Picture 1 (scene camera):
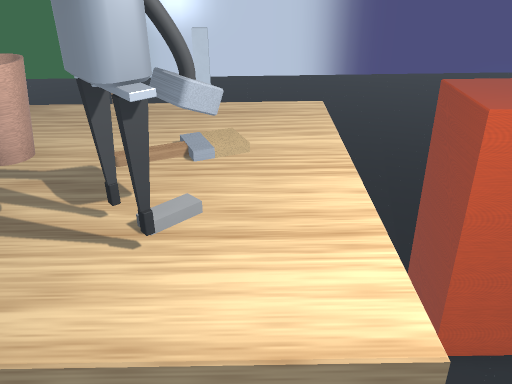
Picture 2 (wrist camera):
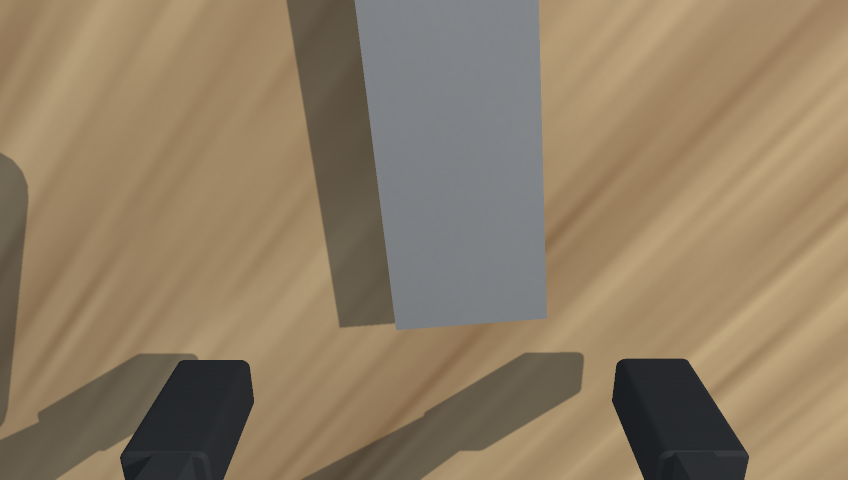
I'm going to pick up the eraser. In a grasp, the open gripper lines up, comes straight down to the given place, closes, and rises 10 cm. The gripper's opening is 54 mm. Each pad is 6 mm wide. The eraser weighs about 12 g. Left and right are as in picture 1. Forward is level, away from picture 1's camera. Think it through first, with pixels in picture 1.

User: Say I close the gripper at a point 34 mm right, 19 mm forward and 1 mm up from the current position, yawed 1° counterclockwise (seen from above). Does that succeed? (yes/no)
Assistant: Open fingertips: (157, 193) and (189, 215)
Their height above the table: 16 mm
Way in: clear.
Between the pads: nothing. They close 4 mm short of it.
Answer: no
